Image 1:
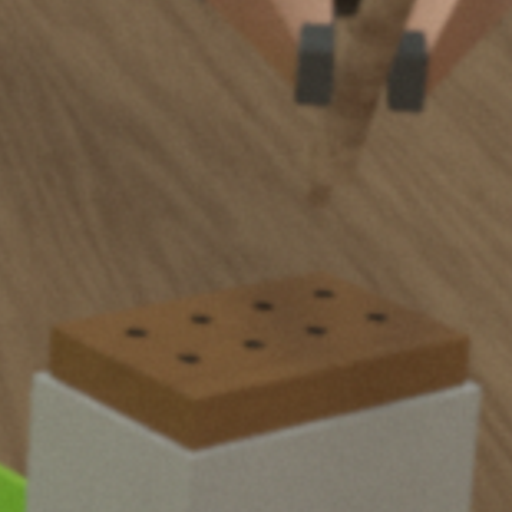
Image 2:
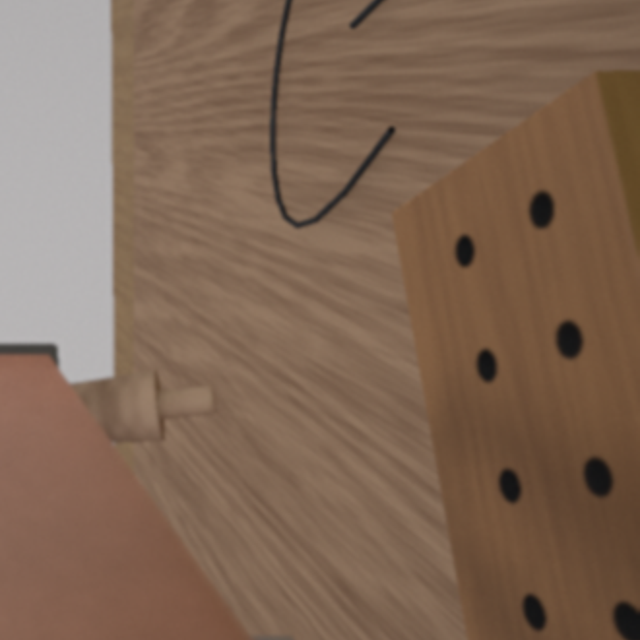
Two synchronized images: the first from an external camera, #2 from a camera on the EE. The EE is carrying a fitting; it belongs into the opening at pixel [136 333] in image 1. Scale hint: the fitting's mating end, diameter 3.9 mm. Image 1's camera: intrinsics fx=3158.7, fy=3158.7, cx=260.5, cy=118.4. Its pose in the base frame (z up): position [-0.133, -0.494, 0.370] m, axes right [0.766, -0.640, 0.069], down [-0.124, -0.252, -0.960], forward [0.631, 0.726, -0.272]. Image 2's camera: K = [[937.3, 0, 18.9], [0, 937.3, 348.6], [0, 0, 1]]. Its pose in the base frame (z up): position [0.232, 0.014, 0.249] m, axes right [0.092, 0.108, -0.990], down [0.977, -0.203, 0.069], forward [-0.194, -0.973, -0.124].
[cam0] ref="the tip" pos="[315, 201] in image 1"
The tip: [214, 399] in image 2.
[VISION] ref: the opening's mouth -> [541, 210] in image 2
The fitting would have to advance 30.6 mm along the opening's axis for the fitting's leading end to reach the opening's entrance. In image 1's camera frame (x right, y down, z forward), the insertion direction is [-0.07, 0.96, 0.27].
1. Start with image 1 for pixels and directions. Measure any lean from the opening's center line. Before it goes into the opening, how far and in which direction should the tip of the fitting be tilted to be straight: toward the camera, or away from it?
17° toward the camera

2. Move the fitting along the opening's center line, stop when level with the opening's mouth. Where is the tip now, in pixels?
[302, 368]

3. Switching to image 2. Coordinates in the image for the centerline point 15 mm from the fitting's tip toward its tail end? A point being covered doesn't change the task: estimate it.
[103, 411]

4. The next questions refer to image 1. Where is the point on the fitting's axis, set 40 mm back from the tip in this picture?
[384, 11]

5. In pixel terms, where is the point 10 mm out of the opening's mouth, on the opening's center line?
[139, 280]

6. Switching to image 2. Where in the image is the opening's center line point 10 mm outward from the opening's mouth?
[457, 214]

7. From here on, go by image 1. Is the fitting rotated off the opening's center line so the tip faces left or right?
Left

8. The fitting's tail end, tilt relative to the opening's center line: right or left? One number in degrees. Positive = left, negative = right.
-13

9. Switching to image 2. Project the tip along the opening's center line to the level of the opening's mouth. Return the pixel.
[428, 382]

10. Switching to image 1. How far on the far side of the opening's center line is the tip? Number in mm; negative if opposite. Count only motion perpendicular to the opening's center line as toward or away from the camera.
-12.1

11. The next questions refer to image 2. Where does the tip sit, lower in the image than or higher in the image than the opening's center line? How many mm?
Lower, 20.3 mm
